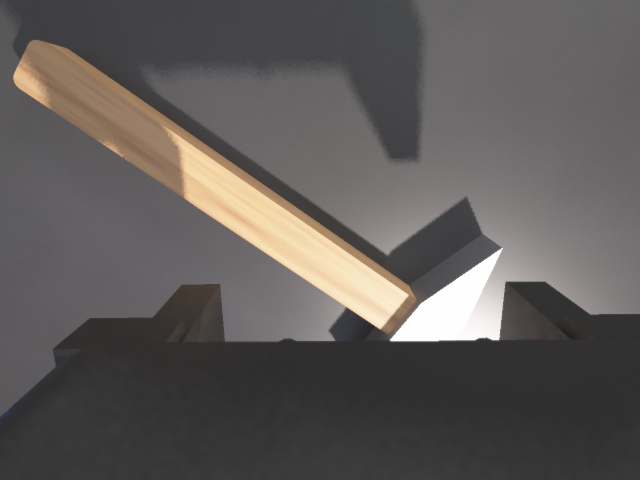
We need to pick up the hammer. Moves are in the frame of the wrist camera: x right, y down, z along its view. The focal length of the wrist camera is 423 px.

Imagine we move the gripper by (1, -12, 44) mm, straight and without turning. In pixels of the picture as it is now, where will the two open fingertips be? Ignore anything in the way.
(249, 263) and (455, 261)

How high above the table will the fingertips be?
14 mm

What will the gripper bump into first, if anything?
The hammer
